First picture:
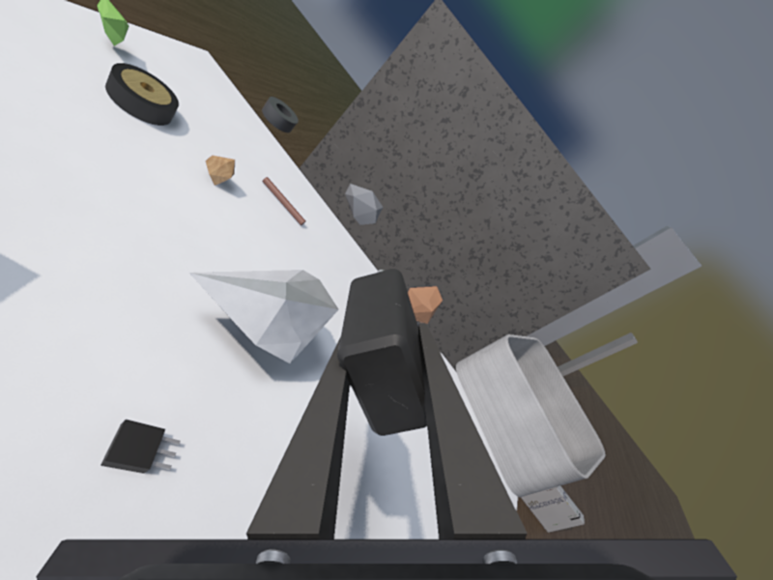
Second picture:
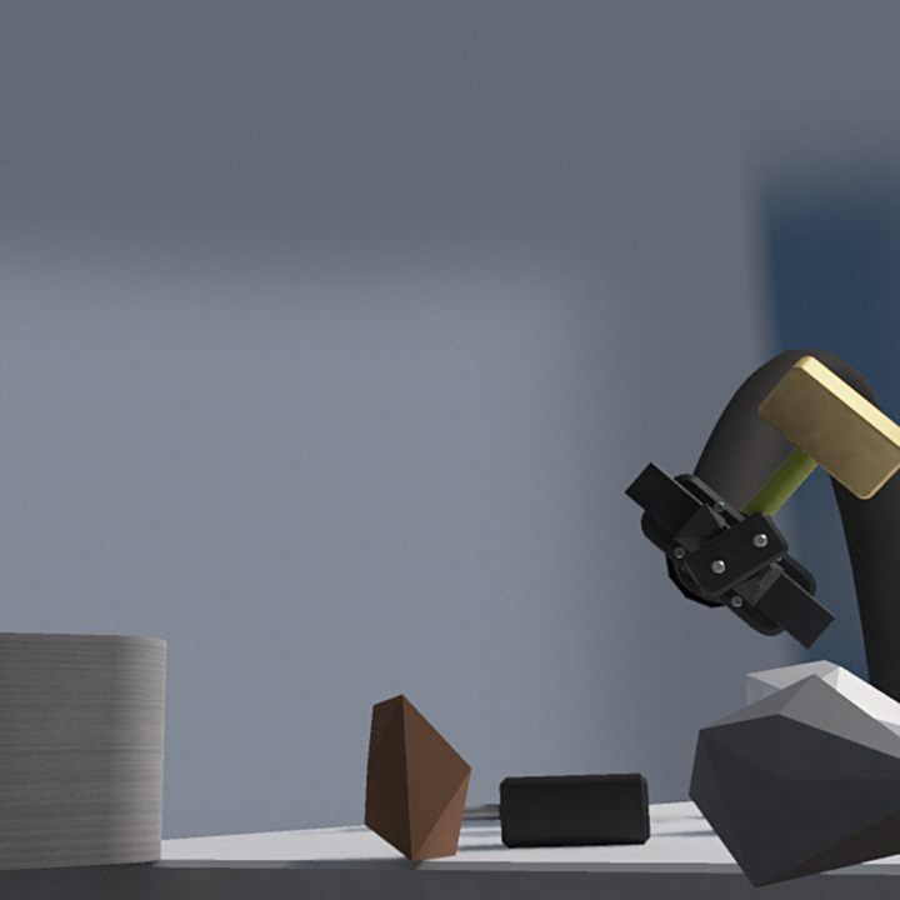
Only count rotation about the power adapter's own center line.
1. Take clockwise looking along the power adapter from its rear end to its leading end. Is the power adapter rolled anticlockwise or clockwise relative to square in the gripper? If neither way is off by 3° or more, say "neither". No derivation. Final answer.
Anticlockwise
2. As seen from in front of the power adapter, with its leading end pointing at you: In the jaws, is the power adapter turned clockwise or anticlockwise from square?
Clockwise
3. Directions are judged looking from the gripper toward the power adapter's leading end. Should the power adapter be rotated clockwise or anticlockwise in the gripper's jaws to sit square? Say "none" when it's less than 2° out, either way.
Clockwise
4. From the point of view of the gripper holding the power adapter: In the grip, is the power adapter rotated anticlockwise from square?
Yes
